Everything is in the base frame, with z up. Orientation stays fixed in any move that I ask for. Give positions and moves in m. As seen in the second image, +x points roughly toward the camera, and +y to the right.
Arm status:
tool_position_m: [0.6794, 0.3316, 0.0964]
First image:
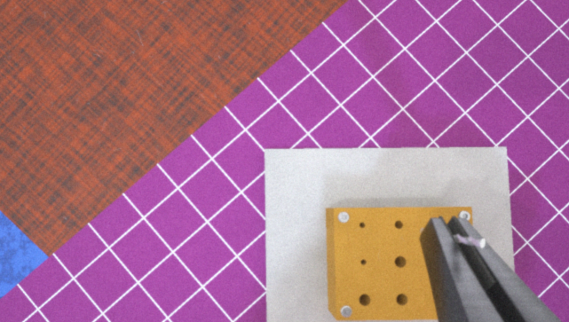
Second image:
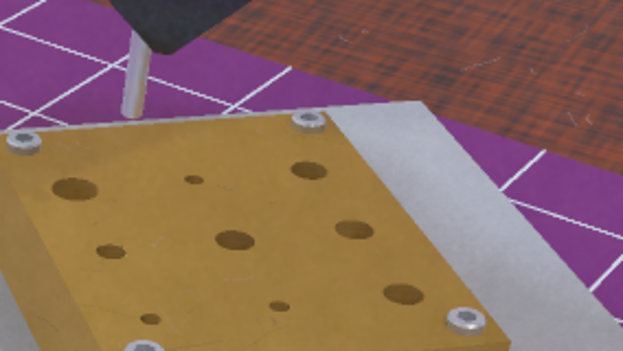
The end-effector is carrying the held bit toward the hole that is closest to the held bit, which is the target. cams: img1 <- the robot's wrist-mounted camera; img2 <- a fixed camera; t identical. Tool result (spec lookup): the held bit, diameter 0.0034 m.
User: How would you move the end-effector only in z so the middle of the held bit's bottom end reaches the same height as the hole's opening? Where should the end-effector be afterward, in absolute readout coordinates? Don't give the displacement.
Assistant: [0.6794, 0.3316, 0.0718]
